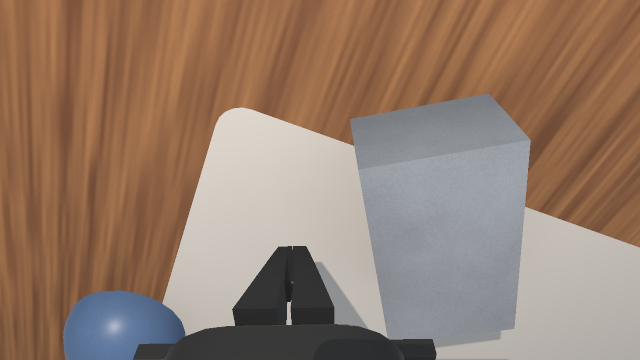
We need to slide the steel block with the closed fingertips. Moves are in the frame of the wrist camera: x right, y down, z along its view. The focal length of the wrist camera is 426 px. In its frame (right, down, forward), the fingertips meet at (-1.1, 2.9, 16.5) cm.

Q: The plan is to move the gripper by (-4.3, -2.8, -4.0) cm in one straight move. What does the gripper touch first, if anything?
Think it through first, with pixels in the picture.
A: Path of the gripper's tip: (292, 255) to (136, 183)
Height above the table: 1.8 cm to 3.6 cm
Nothing is in the way.
Answer: Nothing

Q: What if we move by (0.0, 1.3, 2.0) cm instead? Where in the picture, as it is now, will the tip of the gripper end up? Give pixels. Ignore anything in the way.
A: (295, 277)
